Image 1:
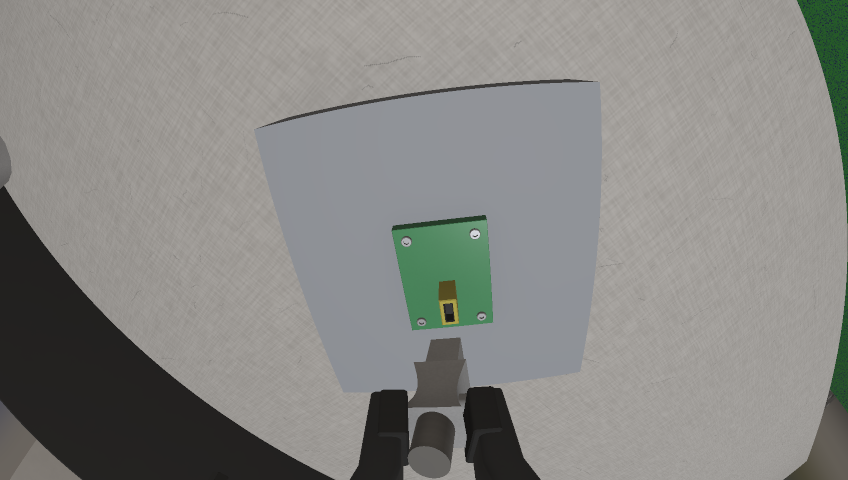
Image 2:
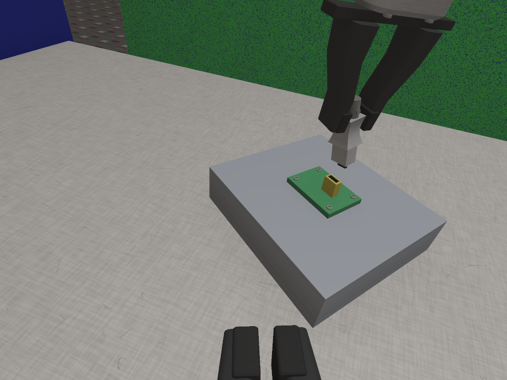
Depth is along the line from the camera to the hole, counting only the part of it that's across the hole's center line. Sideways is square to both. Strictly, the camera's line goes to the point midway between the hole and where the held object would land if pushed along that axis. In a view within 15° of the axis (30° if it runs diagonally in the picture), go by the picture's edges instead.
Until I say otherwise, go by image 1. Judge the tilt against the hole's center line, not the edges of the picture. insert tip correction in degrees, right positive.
-6

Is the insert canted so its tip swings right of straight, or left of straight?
Right

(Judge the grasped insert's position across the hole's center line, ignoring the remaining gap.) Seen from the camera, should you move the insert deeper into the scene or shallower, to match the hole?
Shallower

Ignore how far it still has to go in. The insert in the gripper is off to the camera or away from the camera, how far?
Away from the camera, 4 mm.

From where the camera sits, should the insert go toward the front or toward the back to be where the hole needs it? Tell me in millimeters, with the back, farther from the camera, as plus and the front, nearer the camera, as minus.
-4 mm

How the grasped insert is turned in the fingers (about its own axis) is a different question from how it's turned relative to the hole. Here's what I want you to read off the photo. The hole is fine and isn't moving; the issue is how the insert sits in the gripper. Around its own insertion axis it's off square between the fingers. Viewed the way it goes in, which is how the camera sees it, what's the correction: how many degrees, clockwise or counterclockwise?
11 degrees clockwise

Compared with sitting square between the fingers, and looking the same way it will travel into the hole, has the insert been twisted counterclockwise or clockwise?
counterclockwise

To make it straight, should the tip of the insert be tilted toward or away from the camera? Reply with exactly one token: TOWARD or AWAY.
TOWARD
